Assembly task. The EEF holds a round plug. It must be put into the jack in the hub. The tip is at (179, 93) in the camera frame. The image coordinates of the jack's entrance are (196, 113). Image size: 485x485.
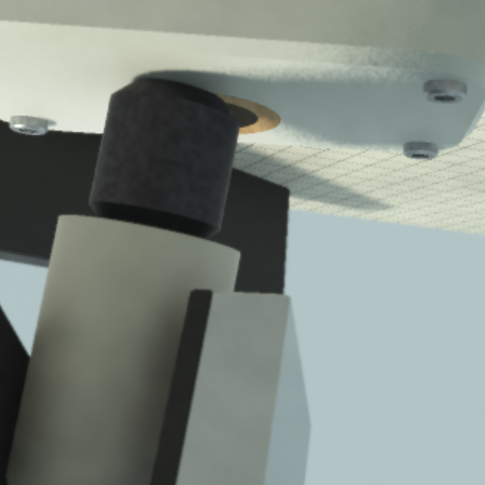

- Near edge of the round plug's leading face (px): (180, 82)
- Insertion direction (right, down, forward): [0.05, -1.00, 0.08]
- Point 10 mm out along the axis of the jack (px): (189, 207)
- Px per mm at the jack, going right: 9.7
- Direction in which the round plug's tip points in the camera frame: [0.18, -0.98, 0.07]
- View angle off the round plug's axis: 77°
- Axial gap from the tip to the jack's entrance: 0.7 mm
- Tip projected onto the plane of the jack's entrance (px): (180, 85)
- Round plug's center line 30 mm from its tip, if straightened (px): (159, 407)
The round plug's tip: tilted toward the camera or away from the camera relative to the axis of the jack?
Toward
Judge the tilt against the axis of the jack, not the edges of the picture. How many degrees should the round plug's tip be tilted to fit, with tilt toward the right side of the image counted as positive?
-7°
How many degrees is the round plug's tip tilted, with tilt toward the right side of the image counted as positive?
7°
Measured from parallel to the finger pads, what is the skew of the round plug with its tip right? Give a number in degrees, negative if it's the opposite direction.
7
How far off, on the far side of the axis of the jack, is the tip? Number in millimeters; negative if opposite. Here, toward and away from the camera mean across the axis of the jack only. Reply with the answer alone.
-10.0
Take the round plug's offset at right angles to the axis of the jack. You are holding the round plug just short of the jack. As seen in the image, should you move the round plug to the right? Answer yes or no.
Yes
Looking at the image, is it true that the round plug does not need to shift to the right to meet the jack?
No
